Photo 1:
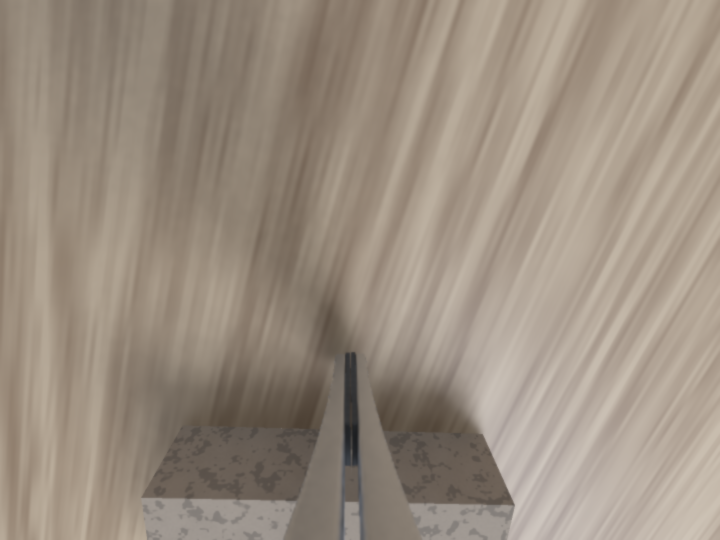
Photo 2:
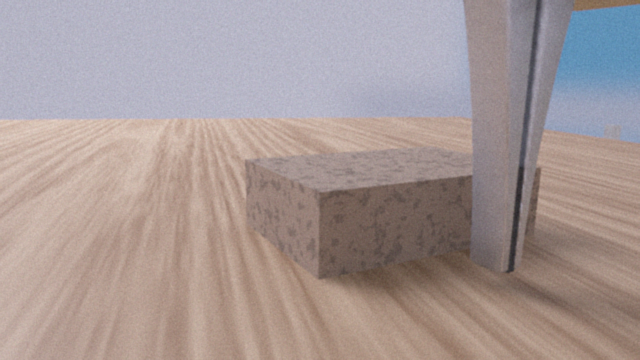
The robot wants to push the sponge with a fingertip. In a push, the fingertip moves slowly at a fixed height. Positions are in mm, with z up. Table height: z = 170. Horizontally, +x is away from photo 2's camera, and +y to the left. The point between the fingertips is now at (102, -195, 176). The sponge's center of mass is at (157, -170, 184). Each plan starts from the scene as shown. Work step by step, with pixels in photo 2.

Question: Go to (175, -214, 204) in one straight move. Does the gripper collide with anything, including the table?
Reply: Path of the gripper's tip: (494, 266) to (483, 145)
Height above the table: 6 mm to 34 mm
After 31 mm, a finger hits the sponge at (486, 173).
Answer: Yes.

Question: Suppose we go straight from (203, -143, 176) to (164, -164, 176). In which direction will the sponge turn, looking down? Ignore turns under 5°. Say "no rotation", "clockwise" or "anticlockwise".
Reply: Center of mass: (388, 196)
Path: (322, 189) to (371, 210)
Looking along the push, its line passes 2 mm right of the center of mass.
That leaves almost no lever to turn it.
Answer: no rotation
